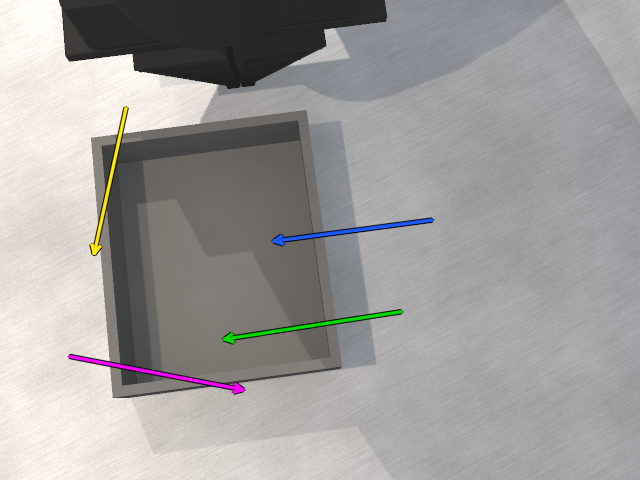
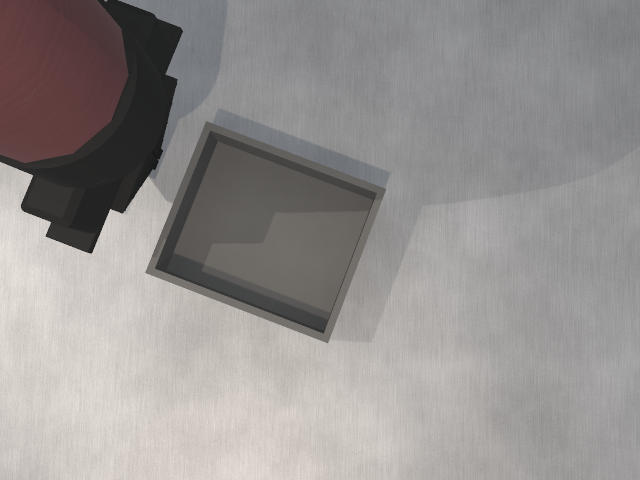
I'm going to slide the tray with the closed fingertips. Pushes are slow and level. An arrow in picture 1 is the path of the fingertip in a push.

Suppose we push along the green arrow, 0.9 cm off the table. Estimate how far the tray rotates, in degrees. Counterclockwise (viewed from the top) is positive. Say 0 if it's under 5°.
-35
